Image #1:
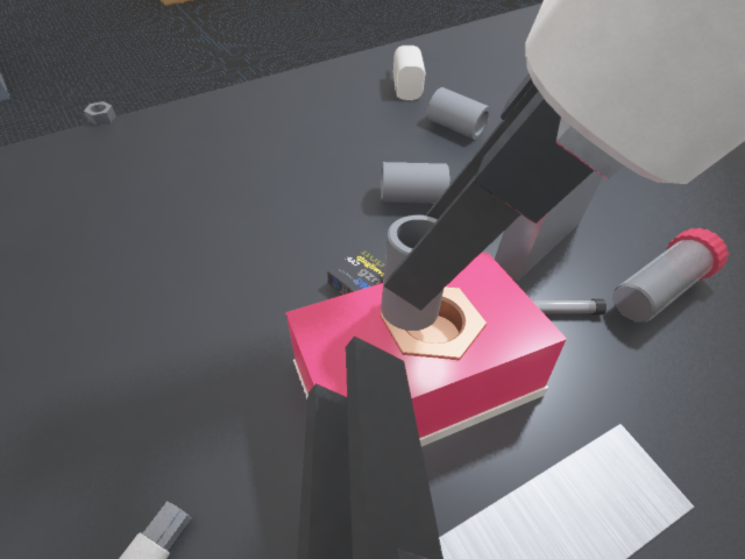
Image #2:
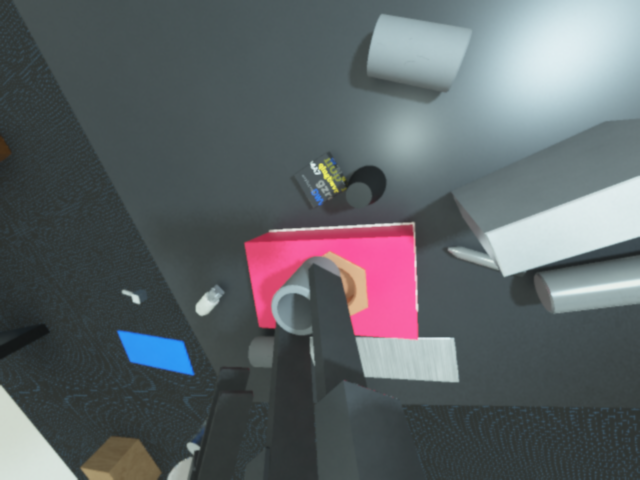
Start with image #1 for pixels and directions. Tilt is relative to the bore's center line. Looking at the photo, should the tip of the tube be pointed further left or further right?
It should be pointed further right.

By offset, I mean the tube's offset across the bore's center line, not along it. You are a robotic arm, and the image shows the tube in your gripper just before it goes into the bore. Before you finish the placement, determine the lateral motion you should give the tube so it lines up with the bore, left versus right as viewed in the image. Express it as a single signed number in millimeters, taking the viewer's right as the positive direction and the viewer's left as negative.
+12.0 mm

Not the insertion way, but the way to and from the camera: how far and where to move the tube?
3.9 mm closer to the camera
